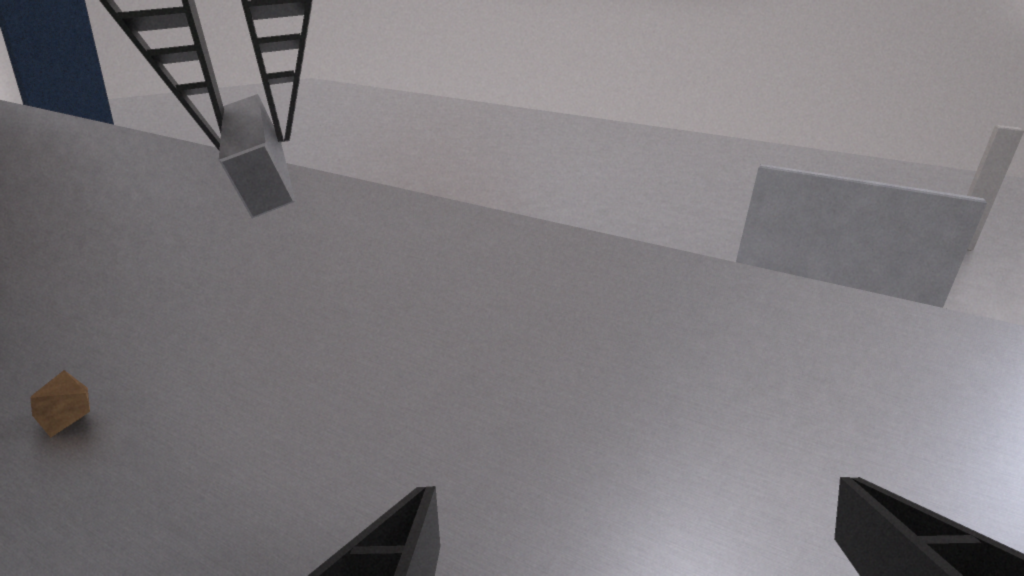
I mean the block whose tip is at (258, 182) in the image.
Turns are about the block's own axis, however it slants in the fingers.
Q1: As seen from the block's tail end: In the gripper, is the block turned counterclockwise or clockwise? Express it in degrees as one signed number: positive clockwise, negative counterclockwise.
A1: 11
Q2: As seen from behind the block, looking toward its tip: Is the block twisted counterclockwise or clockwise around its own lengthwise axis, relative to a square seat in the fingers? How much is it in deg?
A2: 11° clockwise
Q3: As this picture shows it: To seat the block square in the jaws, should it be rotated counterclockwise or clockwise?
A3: Clockwise
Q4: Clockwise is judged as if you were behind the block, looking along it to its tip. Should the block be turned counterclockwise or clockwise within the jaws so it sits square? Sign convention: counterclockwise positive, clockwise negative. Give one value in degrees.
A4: 11
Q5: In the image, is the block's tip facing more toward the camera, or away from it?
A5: Toward
